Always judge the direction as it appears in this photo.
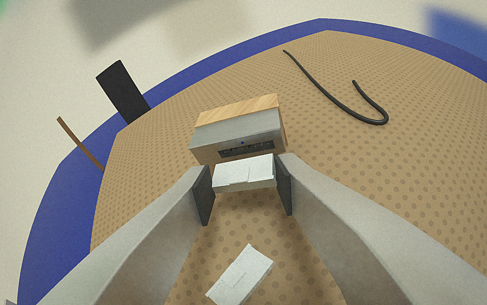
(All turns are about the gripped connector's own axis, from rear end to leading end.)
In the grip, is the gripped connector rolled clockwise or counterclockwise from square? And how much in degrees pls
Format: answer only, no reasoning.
Counterclockwise, 17°
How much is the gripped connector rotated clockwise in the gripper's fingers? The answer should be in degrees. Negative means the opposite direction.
-17
